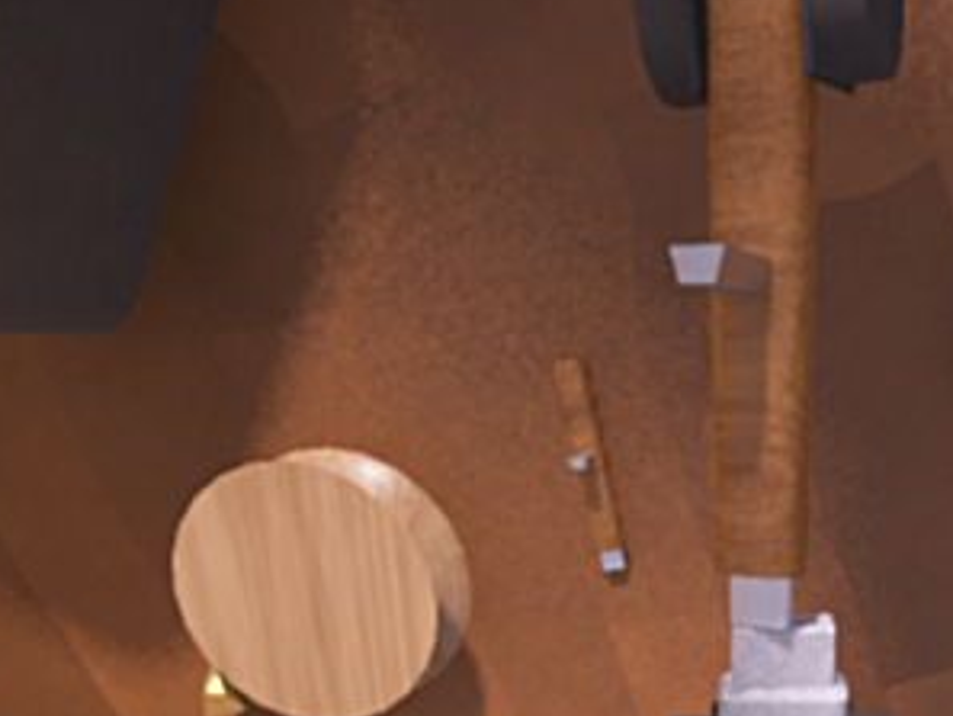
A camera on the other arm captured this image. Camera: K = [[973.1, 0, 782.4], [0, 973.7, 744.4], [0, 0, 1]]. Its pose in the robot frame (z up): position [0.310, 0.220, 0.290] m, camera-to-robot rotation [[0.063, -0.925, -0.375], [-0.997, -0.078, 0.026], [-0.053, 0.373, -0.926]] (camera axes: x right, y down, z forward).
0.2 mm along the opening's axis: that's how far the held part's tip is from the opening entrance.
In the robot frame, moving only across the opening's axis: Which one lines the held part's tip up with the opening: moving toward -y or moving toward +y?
-y

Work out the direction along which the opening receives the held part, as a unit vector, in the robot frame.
[-1.00, -0.06, -0.03]

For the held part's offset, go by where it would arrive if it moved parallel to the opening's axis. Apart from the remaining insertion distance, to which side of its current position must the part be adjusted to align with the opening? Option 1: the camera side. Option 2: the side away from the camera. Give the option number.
2

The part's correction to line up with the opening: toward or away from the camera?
Away

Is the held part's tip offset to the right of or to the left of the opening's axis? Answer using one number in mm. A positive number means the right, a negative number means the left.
-2

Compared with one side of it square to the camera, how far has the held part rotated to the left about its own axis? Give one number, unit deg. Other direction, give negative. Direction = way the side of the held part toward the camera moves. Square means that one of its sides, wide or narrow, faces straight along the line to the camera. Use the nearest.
+23

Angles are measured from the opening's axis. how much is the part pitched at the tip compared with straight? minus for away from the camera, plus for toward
+4°

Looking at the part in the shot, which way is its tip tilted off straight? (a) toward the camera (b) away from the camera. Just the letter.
a

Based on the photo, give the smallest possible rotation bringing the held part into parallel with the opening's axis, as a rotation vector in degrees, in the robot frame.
[0, -4, 1]

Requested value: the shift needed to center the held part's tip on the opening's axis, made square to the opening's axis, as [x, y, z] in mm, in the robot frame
[0.2, -2.2, -2.4]

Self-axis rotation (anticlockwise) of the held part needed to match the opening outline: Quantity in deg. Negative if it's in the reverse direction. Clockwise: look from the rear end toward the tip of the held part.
+22

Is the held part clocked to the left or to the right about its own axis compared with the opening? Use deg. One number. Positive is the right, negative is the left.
-22

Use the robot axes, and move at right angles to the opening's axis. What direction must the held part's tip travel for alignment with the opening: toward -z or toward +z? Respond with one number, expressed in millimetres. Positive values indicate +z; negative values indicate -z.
-2

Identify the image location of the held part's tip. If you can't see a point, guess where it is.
[760, 625]

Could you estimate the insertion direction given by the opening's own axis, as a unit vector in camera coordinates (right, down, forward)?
[0.00, 0.92, 0.40]

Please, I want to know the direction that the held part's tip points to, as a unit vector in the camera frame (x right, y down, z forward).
[-0.01, 0.94, 0.34]

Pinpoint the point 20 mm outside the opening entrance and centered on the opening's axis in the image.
[782, 420]

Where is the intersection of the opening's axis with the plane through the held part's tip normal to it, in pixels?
[782, 619]

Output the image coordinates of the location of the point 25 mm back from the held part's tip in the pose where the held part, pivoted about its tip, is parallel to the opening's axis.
[757, 363]
